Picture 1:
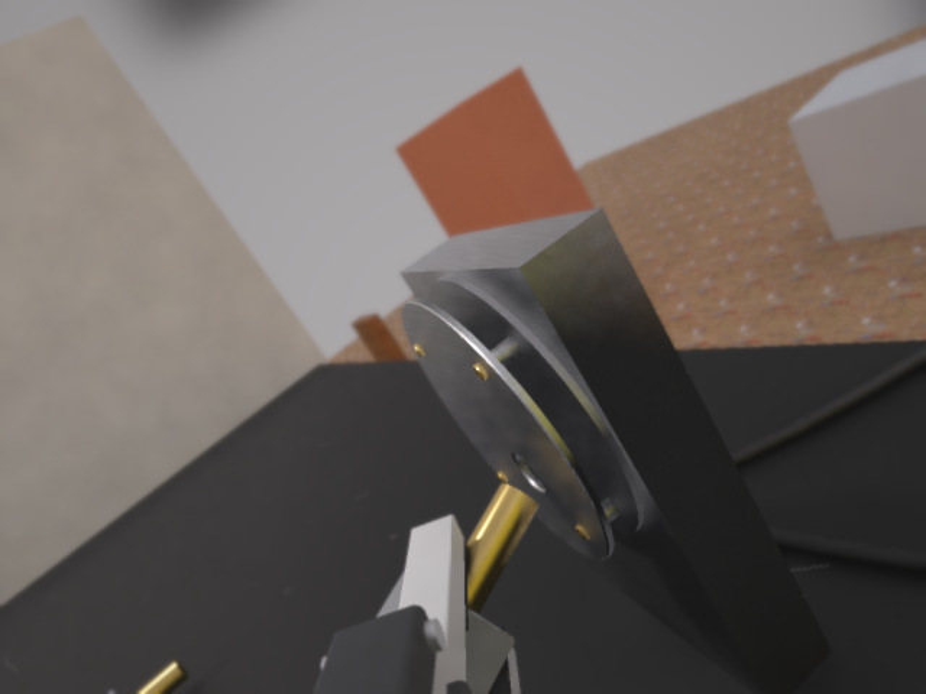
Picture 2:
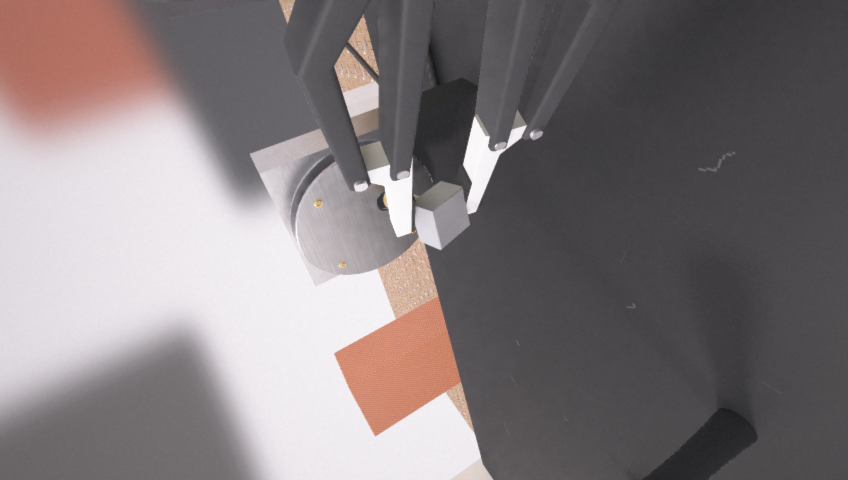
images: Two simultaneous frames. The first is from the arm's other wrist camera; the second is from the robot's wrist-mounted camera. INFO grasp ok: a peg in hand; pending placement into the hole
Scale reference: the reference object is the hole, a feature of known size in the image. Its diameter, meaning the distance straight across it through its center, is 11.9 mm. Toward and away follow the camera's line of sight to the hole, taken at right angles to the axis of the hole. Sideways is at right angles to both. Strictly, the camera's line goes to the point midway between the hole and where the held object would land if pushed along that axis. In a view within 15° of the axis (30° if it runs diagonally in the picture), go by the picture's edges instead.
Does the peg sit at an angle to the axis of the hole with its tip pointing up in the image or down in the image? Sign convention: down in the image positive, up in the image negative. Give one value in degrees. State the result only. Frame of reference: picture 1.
-20
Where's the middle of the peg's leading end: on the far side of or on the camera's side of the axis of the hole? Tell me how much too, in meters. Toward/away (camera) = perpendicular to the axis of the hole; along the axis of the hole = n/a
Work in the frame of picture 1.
camera's side, 0.0047 m
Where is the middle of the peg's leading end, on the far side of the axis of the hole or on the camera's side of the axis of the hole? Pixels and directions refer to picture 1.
camera's side
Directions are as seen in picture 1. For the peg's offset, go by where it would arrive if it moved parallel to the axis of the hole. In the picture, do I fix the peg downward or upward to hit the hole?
Fix it upward in the picture.
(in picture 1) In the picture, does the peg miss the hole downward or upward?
It misses downward in the picture.
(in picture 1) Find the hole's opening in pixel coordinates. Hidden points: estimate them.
(527, 471)
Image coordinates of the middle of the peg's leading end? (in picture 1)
(519, 495)
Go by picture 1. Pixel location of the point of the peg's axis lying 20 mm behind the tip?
(478, 568)
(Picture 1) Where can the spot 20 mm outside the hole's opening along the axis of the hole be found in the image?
(467, 521)
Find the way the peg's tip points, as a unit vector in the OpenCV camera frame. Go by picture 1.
[0.52, -0.79, 0.32]
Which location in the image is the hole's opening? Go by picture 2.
(387, 200)
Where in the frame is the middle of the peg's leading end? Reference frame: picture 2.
(391, 198)
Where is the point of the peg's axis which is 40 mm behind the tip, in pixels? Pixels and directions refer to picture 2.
(446, 216)
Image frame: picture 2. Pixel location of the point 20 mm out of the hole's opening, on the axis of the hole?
(404, 220)
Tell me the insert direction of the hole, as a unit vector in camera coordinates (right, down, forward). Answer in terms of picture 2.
[-0.50, -0.58, 0.64]
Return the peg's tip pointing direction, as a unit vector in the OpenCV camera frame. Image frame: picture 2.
[-0.70, -0.29, 0.66]
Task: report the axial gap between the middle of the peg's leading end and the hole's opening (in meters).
0.0062 m
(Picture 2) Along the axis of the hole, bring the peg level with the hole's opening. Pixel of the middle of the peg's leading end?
(386, 192)
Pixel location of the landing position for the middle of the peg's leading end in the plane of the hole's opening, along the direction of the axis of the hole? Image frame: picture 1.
(538, 479)
